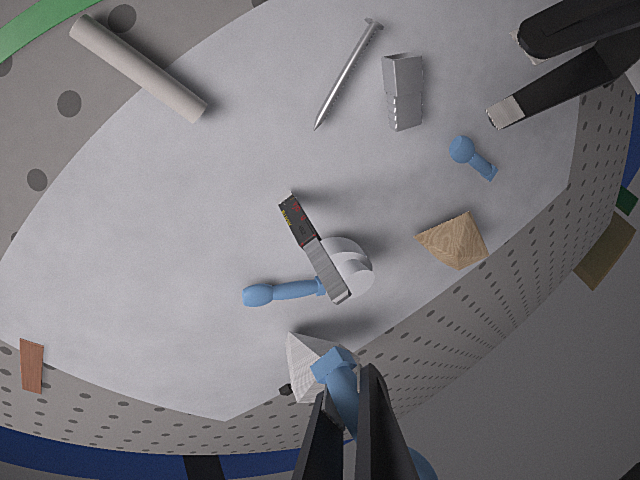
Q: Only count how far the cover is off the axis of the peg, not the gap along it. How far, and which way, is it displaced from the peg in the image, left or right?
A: 18 mm left
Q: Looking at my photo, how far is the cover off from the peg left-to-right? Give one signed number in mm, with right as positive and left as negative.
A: -18 mm
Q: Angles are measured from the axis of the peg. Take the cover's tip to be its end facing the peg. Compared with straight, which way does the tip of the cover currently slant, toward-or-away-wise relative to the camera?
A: Away from the camera
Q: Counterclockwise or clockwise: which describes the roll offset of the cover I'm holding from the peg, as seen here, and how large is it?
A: Counterclockwise, 7.3°.
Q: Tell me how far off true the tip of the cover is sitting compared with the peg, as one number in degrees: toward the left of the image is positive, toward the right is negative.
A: 3.1°
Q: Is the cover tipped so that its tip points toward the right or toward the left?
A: Its tip points toward the left.
